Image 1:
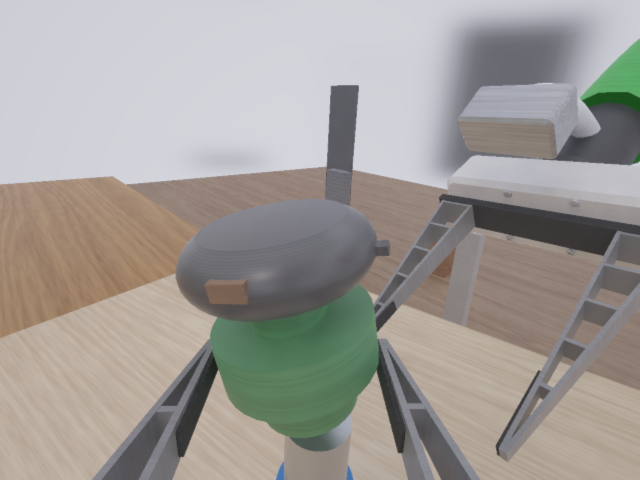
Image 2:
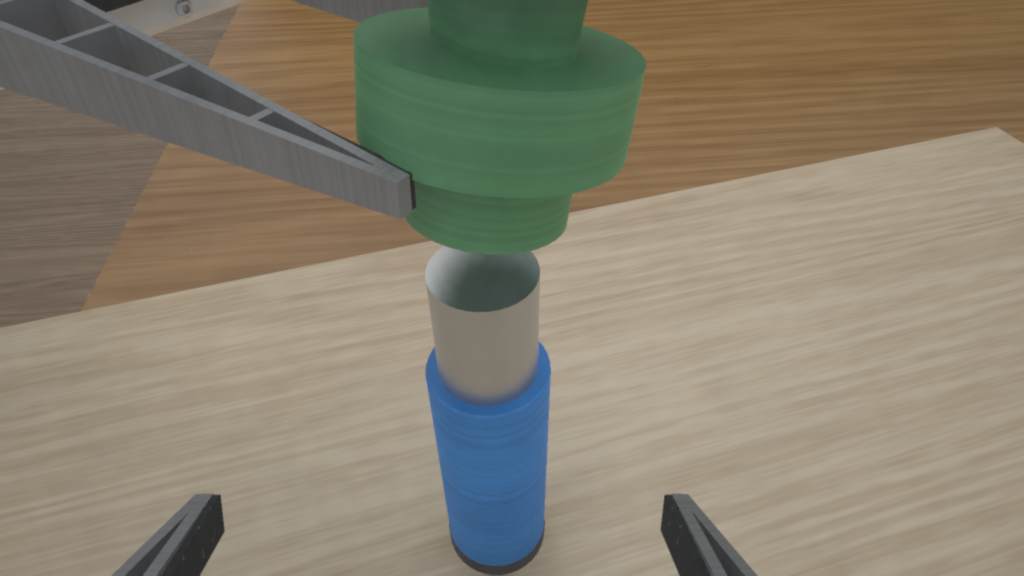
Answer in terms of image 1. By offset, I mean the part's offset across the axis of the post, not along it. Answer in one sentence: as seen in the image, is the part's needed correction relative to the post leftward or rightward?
Its needed correction is rightward.

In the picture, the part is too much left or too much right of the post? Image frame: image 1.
Too much left

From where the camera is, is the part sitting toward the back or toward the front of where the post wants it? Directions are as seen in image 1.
front

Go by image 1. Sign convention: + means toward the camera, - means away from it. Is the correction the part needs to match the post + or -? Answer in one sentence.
The correction is -.

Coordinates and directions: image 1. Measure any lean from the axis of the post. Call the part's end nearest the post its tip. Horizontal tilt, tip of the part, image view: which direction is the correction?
Left
